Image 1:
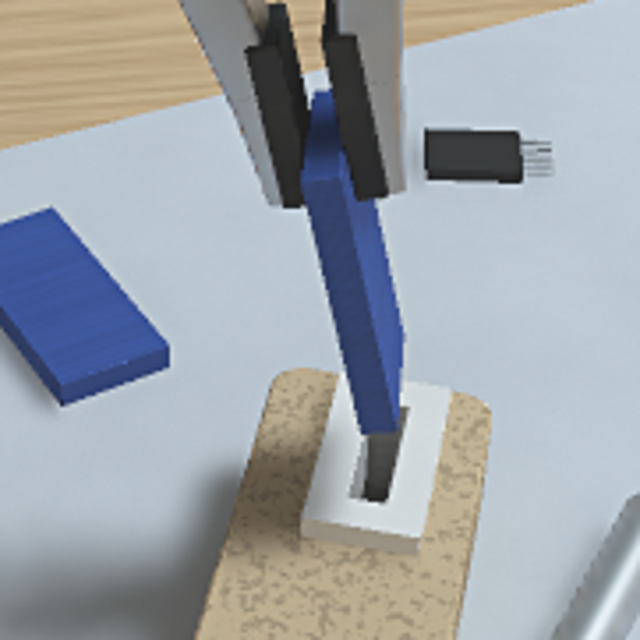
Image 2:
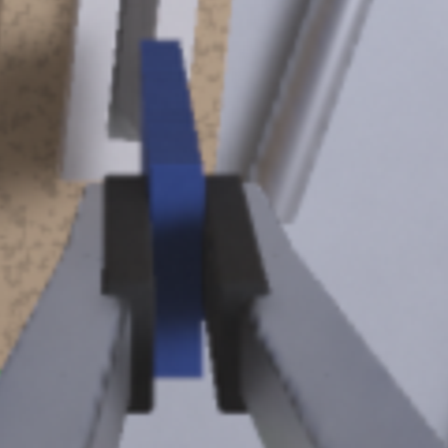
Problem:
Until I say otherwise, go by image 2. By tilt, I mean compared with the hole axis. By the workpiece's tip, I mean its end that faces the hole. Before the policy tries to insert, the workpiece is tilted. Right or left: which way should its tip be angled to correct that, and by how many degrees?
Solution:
Left, 13 degrees

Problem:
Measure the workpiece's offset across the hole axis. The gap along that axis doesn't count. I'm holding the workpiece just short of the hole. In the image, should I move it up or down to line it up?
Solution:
up

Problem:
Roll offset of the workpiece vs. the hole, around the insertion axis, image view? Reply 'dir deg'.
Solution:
ccw 6

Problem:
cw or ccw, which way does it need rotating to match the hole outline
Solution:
cw
